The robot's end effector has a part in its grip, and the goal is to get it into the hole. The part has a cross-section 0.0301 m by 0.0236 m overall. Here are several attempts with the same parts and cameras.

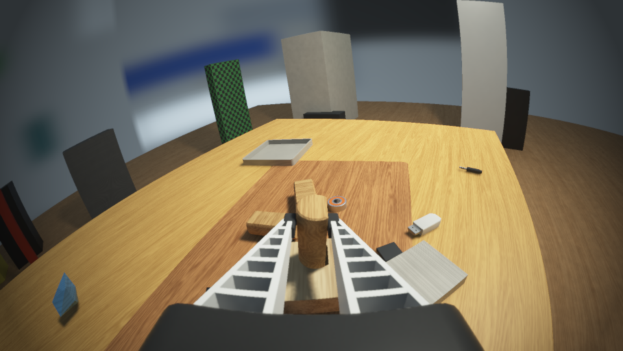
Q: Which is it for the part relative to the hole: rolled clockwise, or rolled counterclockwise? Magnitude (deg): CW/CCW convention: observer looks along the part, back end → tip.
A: 1° clockwise
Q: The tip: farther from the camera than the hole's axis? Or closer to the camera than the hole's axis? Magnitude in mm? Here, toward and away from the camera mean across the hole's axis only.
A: 2.8 mm closer
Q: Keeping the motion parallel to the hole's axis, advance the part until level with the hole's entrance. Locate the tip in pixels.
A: (315, 258)

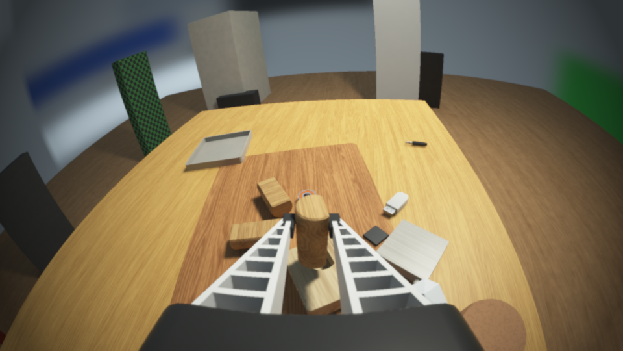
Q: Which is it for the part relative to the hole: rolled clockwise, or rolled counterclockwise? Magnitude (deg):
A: 11° clockwise
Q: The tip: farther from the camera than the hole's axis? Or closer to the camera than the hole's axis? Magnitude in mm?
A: 6.9 mm closer
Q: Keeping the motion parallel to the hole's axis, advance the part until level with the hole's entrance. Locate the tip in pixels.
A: (315, 263)

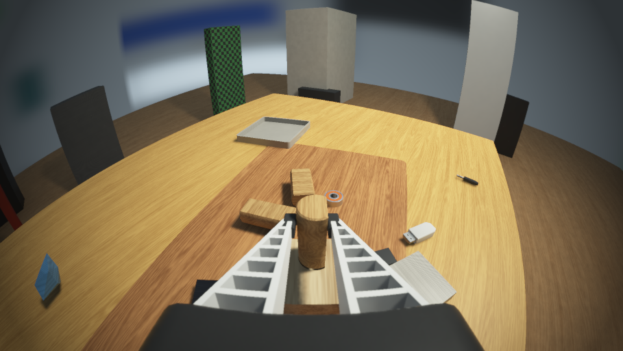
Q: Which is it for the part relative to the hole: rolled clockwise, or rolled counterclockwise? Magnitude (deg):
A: 0°
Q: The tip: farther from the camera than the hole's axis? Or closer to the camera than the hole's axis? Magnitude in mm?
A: 0.0 mm
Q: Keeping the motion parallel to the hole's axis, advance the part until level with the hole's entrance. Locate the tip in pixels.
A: (314, 256)

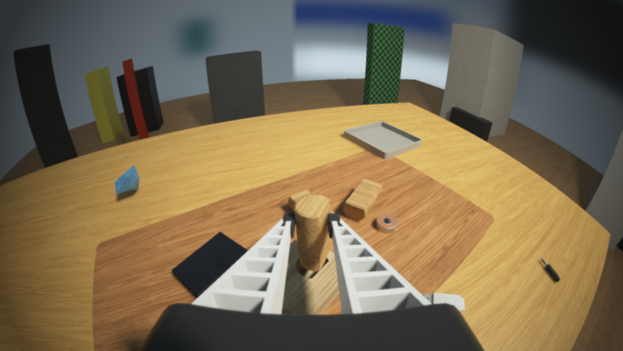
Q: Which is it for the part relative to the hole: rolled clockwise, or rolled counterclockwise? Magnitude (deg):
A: 17° counterclockwise
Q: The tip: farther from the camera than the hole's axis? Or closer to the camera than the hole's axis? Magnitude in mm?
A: 4.1 mm farther
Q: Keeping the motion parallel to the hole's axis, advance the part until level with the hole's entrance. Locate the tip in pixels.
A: (316, 261)

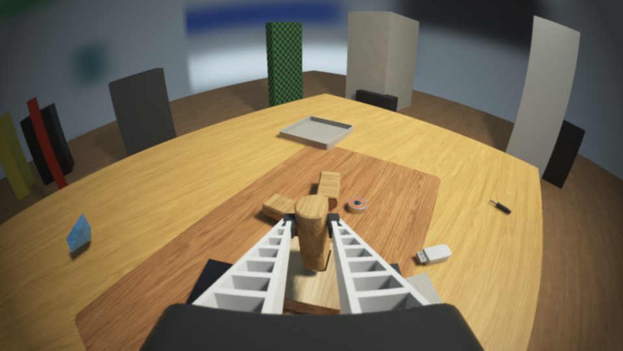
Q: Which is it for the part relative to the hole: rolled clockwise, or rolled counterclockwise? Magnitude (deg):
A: 1° counterclockwise
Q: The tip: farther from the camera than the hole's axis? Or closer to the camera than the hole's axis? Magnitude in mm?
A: 6.4 mm closer
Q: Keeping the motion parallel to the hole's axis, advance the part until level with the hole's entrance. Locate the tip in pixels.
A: (317, 263)

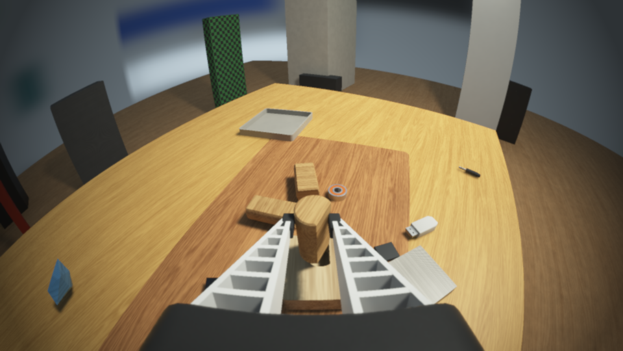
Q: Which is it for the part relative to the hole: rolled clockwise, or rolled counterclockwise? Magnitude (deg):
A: 28° clockwise
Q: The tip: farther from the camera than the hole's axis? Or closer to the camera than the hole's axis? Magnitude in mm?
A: 0.1 mm farther
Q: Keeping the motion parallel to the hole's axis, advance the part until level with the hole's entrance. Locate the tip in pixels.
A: (315, 253)
